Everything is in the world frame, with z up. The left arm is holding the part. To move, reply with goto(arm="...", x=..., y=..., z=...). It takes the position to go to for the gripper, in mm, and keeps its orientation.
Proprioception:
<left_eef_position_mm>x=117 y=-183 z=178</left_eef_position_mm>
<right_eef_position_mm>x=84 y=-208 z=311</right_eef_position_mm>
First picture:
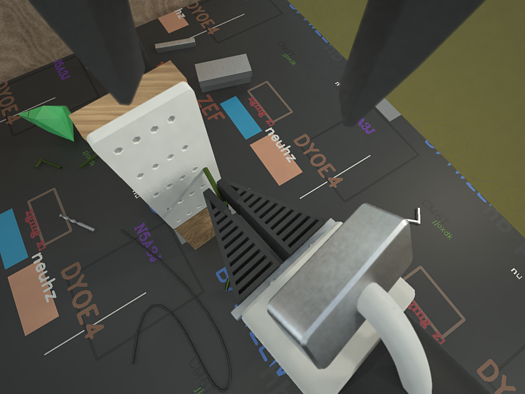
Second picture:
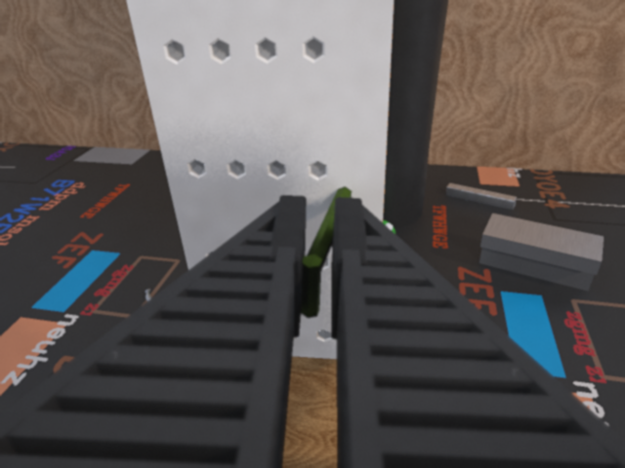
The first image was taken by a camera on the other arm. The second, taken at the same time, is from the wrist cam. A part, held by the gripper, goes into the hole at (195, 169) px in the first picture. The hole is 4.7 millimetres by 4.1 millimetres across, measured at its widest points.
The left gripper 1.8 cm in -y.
goto(arm="left", x=117, y=-201, z=178)
